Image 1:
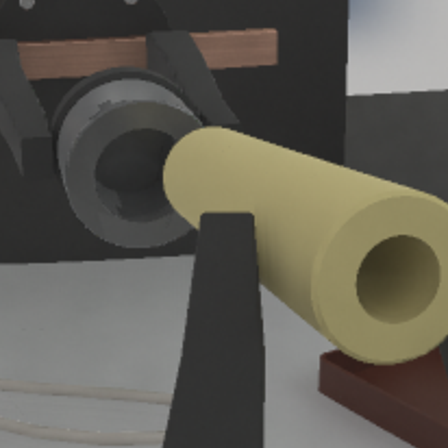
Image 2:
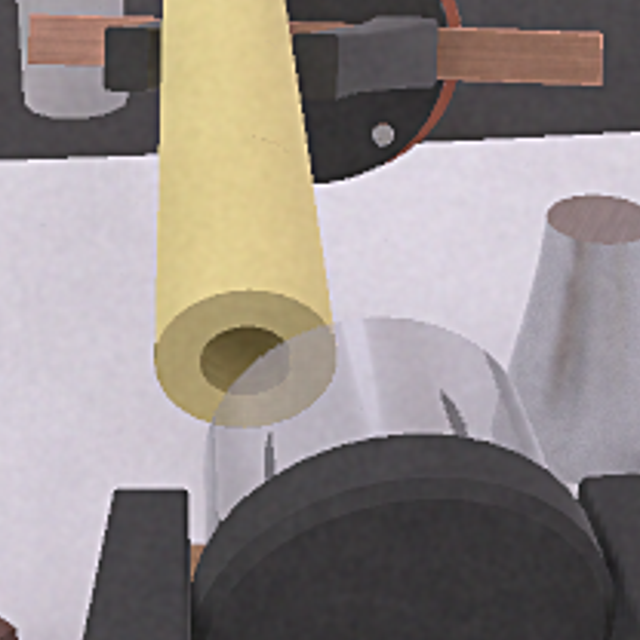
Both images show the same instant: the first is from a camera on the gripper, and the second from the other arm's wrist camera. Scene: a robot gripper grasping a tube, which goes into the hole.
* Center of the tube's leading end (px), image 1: (212, 176)
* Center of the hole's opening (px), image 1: (143, 176)
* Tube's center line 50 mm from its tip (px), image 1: (290, 220)
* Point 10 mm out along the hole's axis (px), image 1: (152, 191)
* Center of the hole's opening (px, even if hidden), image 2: (366, 456)
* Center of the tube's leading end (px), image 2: (246, 361)
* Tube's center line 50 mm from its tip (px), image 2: (230, 116)
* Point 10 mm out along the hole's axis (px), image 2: (355, 401)
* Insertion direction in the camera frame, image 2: [0.00, 0.32, -0.95]
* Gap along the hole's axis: 0.0131 m
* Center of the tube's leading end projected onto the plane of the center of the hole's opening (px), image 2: (252, 432)
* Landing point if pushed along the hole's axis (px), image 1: (197, 157)

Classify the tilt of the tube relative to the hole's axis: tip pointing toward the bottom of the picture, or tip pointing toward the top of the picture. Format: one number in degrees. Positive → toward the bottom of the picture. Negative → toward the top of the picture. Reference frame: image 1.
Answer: 10

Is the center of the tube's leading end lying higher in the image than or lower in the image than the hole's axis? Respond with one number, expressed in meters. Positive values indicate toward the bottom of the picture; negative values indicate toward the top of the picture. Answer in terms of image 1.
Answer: -0.0033

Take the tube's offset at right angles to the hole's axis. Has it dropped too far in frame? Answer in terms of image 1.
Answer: No
